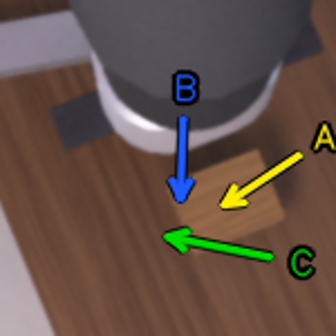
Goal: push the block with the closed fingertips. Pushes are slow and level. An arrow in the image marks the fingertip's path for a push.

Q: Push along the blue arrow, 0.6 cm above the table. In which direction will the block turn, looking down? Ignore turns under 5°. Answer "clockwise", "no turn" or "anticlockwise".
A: anticlockwise
